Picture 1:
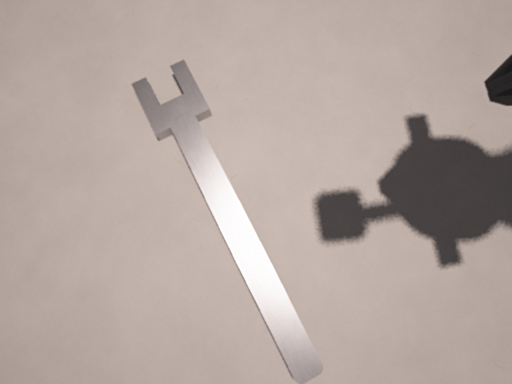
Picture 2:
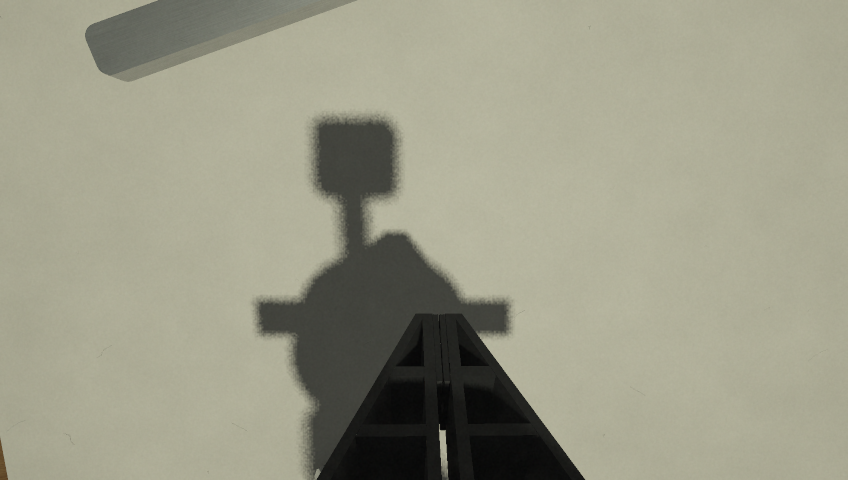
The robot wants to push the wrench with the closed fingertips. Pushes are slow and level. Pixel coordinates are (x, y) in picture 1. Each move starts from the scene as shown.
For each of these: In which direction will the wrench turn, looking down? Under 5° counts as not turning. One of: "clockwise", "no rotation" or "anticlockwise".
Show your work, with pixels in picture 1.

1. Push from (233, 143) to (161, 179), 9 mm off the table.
Center of mass: (221, 197)
Looking along the push, its line passes 39 mm right of the center of mass.
Pushing on the right turns it counterclockwise.
Answer: anticlockwise

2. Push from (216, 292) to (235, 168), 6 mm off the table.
Center of mass: (221, 197)
Looking along the push, its line passes 8 mm right of the center of mass.
Pushing on the right turns it counterclockwise.
Answer: anticlockwise

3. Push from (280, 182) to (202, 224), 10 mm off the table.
Center of mass: (221, 197)
Looking along the push, its line passes 13 mm left of the center of mass.
Pushing on the left turns it clockwise.
Answer: clockwise
